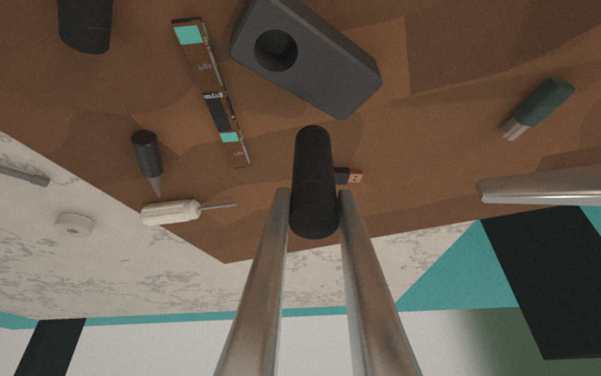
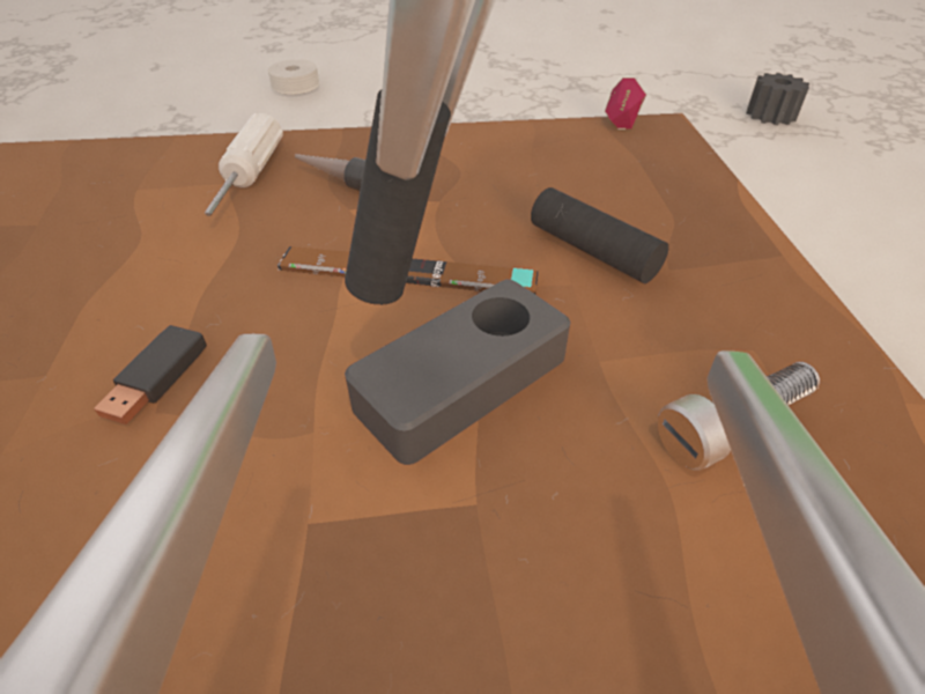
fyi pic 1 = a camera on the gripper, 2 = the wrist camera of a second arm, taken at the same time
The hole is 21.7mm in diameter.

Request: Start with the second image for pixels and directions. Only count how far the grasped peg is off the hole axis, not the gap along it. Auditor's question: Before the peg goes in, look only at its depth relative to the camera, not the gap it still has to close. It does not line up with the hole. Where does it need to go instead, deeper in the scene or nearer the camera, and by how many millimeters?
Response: Deeper in the scene, 5.7 mm

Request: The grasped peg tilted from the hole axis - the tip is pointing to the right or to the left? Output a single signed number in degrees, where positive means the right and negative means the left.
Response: -15

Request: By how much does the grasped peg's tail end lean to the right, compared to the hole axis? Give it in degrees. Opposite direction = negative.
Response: 15
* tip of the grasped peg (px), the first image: (312, 140)
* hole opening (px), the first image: (276, 52)
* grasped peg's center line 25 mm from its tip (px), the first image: (313, 166)
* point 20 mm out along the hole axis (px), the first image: (275, 75)
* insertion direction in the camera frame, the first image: [-0.04, -0.82, 0.58]
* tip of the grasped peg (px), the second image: (374, 284)
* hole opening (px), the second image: (500, 316)
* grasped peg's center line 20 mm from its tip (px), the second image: (385, 236)
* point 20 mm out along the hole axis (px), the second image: (503, 273)
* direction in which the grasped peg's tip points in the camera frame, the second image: [-0.27, 0.69, 0.68]
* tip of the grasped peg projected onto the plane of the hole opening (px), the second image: (380, 330)
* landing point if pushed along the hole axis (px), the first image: (310, 115)

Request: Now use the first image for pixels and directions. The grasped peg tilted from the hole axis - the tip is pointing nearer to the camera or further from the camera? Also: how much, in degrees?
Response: 15° further

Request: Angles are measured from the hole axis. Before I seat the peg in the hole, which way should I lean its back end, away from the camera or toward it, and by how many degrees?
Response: Away from the camera, by 15 degrees.
